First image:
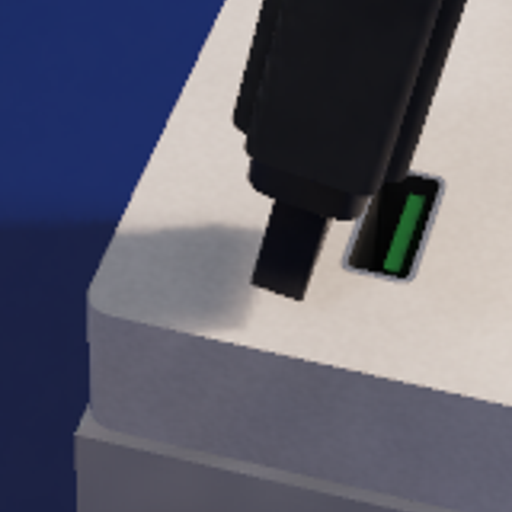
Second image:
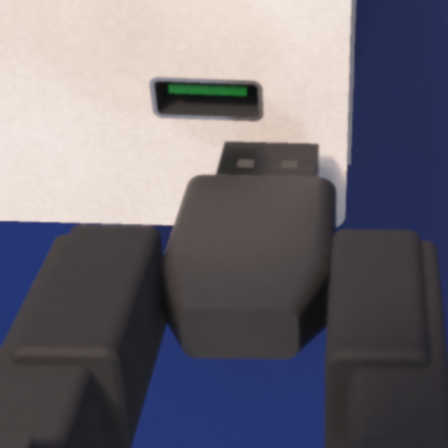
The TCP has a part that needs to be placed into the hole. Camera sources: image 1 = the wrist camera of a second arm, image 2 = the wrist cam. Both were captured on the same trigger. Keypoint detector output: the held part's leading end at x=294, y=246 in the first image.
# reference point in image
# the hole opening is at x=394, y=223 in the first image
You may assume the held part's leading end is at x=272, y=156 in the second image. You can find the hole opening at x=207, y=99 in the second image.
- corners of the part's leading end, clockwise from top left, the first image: x=286, y=189, x=337, y=207, x=301, y=304, x=248, y=286
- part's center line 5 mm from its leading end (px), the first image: x=306, y=203
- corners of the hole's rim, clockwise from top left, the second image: x=153, y=80, x=257, y=84, x=259, y=117, x=157, y=114
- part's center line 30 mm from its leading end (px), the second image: x=245, y=304
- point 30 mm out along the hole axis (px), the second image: x=166, y=275
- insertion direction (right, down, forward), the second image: [-0.04, -0.63, 0.78]
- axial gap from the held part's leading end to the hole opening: 2.8 mm
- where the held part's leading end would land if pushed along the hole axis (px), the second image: x=274, y=143
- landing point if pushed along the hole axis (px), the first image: x=292, y=270
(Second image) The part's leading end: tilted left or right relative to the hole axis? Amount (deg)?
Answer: right, 2°
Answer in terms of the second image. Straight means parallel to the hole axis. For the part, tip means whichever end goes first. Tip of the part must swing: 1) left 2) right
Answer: 1
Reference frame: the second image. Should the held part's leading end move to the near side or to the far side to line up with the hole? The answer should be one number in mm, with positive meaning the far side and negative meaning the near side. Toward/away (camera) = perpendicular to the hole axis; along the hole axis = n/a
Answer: -5.1
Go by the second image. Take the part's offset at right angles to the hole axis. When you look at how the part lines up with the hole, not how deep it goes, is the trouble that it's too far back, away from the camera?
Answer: Yes
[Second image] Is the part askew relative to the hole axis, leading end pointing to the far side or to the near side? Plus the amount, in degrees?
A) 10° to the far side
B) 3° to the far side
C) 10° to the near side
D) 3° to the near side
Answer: A
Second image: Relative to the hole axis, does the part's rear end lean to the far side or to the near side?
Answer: near side
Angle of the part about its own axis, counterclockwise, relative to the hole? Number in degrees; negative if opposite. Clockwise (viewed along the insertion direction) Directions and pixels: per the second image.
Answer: 1
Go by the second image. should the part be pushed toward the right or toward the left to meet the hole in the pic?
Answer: toward the left
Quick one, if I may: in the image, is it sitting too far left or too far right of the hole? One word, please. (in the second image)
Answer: right
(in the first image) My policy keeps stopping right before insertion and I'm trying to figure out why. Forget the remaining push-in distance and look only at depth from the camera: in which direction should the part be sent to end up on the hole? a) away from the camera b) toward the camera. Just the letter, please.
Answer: a
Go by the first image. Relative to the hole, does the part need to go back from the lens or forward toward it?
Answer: Back from the lens, 6.7 mm.
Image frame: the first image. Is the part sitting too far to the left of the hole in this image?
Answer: Yes
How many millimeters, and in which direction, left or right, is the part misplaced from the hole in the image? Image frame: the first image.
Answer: 8.2 mm, left
